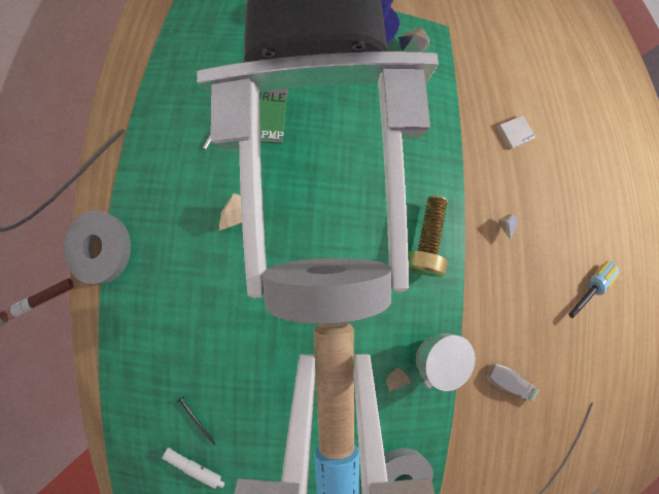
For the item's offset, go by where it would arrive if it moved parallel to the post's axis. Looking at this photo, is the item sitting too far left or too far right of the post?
It's sitting too far left.
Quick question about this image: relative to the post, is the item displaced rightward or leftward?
It's displaced leftward.
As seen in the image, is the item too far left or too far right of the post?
Too far left
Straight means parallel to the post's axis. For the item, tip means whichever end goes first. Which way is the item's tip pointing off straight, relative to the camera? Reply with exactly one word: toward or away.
away
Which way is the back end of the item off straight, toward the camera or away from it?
Toward the camera, by 4°.
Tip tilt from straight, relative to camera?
4° away from the camera.
